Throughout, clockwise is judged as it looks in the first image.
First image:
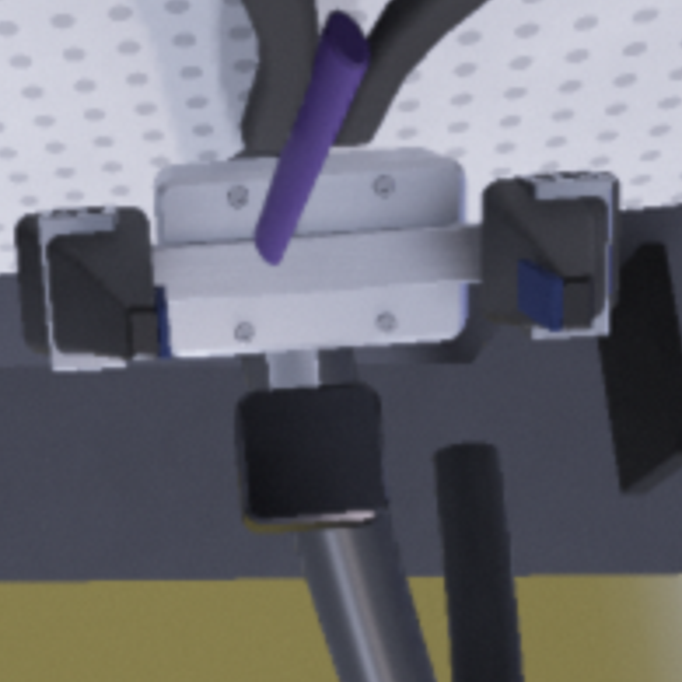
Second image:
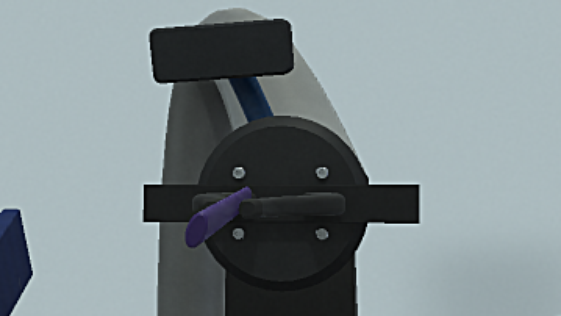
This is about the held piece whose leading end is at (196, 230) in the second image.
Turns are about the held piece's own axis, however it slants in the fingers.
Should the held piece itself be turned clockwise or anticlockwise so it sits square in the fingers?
clockwise

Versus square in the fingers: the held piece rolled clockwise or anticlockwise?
anticlockwise
